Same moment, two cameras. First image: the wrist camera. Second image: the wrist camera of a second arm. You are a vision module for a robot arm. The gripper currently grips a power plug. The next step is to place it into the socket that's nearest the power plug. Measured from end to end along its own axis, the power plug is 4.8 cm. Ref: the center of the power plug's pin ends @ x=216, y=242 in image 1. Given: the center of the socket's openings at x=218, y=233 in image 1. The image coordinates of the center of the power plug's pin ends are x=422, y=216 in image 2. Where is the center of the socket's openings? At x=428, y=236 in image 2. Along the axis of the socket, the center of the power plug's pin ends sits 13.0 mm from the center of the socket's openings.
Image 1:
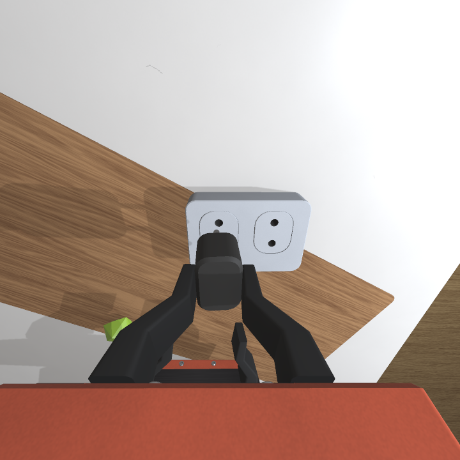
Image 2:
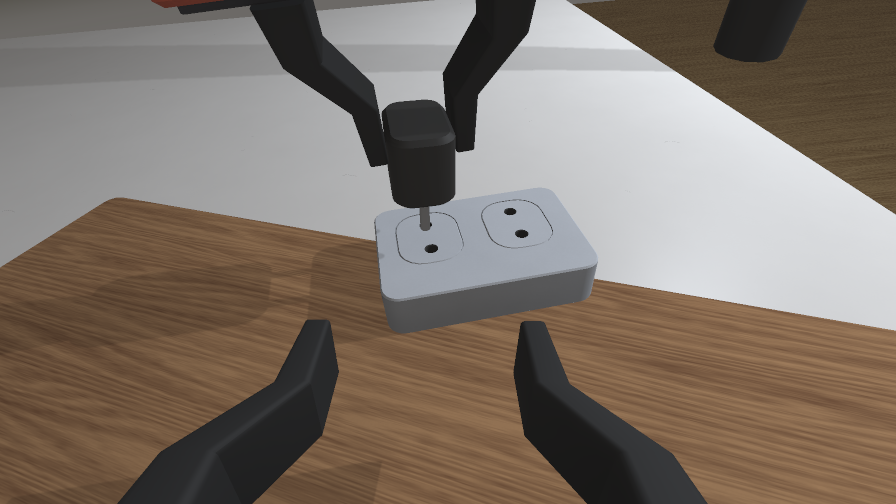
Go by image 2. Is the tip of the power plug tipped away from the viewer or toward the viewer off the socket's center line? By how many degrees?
away, 1 degree
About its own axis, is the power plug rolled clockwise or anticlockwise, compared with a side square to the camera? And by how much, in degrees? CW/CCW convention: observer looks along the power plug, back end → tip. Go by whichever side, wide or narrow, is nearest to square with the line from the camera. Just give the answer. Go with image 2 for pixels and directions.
anticlockwise, 6 degrees
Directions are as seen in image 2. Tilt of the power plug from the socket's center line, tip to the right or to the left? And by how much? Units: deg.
left, 3 degrees
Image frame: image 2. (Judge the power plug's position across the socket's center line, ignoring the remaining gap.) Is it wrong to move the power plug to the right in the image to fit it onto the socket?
No
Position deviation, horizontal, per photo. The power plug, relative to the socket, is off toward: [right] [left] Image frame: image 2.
Left
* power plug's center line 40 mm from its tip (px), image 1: x=218, y=278
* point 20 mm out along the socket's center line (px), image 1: x=218, y=246
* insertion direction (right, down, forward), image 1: [-0.04, -0.45, 0.89]
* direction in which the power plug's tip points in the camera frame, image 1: [-0.09, -0.47, 0.88]
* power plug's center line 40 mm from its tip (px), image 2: x=417, y=137
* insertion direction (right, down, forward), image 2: [0.06, 0.76, 0.65]
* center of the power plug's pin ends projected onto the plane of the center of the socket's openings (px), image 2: x=425, y=238
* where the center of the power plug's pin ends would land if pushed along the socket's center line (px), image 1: x=216, y=234
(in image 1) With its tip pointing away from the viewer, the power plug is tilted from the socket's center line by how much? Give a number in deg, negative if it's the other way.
-1
